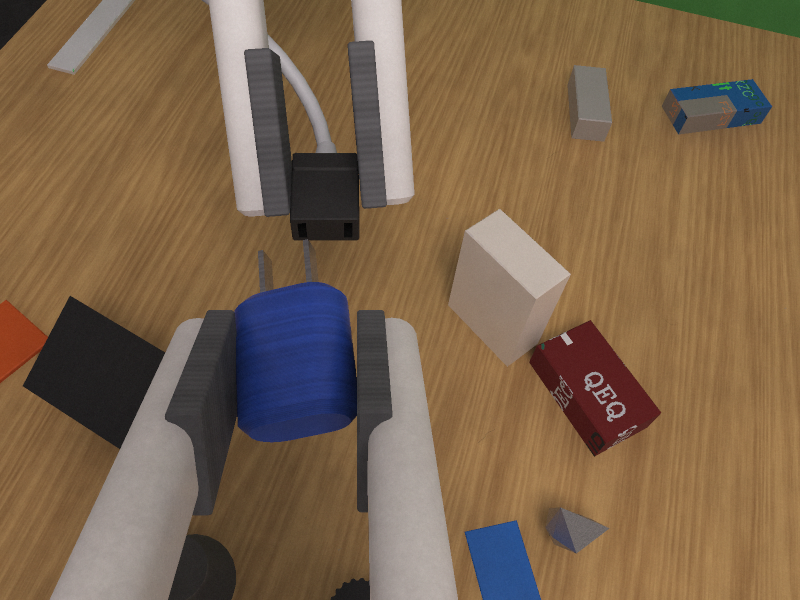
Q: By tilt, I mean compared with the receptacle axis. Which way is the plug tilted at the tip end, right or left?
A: Left
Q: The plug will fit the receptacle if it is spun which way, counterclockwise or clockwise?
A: clockwise
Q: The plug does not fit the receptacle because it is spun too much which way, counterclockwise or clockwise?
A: counterclockwise
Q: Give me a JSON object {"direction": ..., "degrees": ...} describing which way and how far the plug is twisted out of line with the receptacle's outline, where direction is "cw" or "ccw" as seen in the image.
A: {"direction": "ccw", "degrees": 15.5}
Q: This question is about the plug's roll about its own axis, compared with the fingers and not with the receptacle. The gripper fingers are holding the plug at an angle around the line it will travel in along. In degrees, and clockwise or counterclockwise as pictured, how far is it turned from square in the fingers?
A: 15.5 degrees, counterclockwise
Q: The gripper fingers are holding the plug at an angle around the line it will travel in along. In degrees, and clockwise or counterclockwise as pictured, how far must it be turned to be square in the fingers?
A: 15.5 degrees, clockwise
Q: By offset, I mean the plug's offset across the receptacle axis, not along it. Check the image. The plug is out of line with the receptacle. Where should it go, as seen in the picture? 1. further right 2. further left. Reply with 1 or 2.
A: 1
